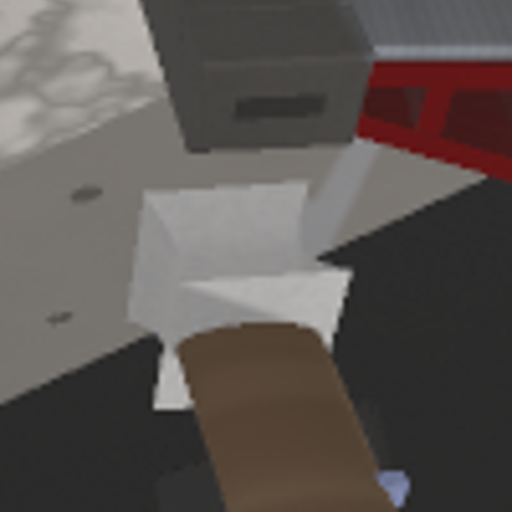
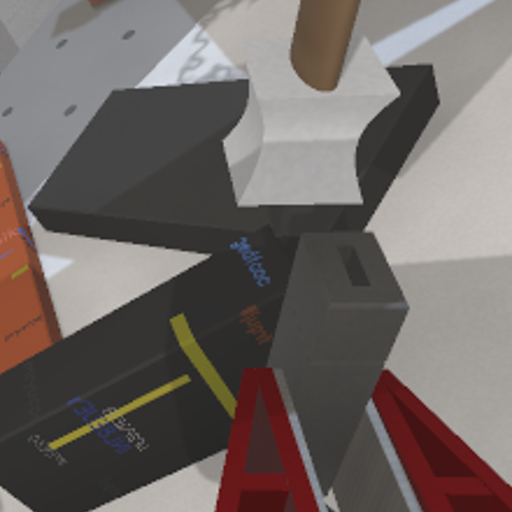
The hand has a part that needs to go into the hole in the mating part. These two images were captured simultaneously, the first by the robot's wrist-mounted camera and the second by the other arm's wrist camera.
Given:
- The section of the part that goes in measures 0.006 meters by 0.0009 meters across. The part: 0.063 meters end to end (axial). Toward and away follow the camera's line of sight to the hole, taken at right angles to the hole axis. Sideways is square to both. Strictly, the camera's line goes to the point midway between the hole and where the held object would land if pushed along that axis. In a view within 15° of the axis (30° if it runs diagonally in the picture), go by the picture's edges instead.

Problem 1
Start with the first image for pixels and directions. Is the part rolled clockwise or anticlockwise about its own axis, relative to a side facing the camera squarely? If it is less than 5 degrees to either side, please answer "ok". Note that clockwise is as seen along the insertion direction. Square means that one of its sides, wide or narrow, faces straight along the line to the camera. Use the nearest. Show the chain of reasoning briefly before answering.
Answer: Across its tip, its midline runs from [166, 203] to [223, 199]
Square to the camera, that would run from [167, 213] to [222, 189]
So it's rolled about 25° clockwise
So: Clockwise

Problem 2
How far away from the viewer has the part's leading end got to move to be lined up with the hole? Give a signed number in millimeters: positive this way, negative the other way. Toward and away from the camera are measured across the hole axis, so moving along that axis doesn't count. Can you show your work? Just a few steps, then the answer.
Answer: The first image: tip at [194, 201], hole at [280, 107]
The second image: tip at [274, 225], hole at [352, 265]
Let g be the gap along the axis, d the offset away from the first image's camera, and s the offset to the right in the first image
s ≈ -8.1 mm
In the first image it looks 3.7 mm out along the axis: 0.57 g + 0.82 d + 0.05 s = 3.7
In the second image it looks 2.3 mm out along the axis: 0.82 g - 0.43 d - 0.37 s = 2.3
Solving: g = 1.3 mm, d = 4.1 mm
So: -4.1

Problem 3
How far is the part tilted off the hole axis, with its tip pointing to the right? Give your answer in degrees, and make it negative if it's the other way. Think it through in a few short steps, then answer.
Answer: Tip at [194, 201]
30 mm back along its center line: [293, 463]
If it were straight, that would be at [276, 464]
The difference has a component of 16.2 px to the right
At about 15.91 px/mm, that's 16.2 / 15.91 = 1.0 mm
Its tail end leans asin(1.0 / 30) = 2° that way, so its tip points to the left
So: -2
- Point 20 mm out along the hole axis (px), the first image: [344, 267]
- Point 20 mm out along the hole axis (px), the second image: [418, 71]
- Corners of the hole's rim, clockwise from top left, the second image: [336, 245], [353, 245], [370, 285], [352, 285]
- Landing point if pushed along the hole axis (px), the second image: [272, 235]
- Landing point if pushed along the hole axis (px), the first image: [191, 192]
